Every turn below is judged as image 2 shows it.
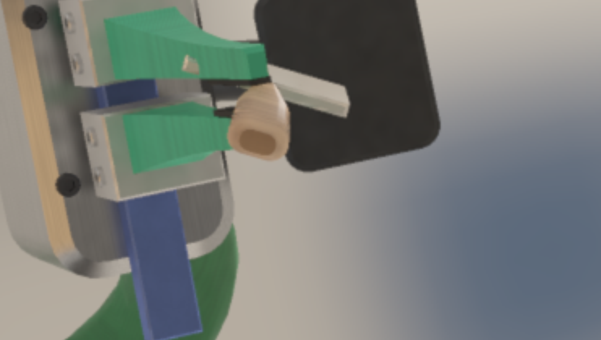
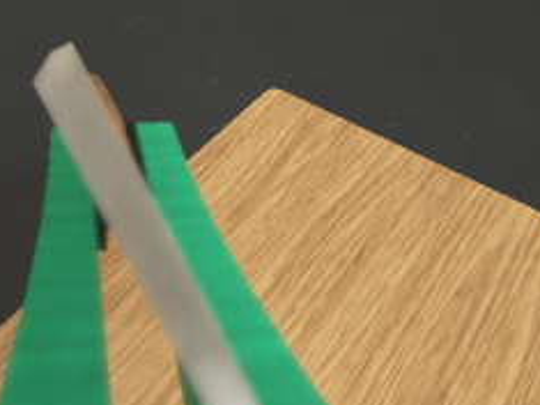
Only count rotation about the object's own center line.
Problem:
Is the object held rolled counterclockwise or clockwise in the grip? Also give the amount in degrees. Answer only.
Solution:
counterclockwise, 25.5°
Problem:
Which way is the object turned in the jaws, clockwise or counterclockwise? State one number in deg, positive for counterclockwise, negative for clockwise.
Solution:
25.5
